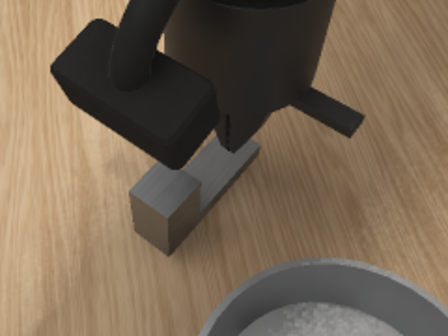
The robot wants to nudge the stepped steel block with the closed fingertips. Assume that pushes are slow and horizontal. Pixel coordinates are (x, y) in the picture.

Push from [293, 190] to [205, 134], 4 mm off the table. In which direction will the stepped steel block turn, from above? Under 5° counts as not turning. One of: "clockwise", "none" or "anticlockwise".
anticlockwise
